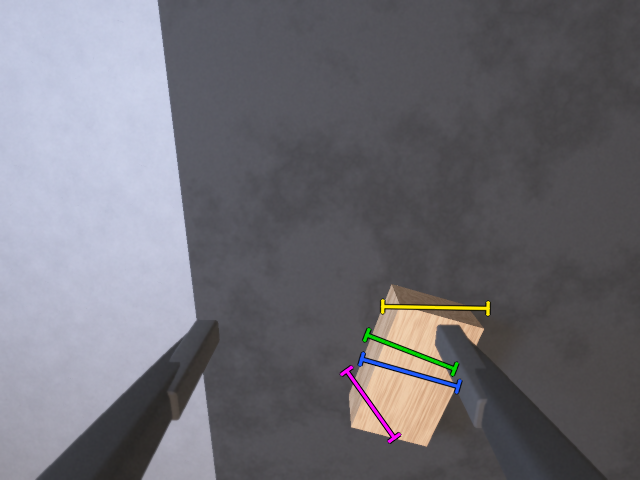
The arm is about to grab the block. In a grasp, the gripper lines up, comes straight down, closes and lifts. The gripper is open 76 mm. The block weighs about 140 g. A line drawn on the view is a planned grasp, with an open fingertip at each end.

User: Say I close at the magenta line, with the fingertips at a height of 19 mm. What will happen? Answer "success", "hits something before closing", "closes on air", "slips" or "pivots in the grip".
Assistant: slips
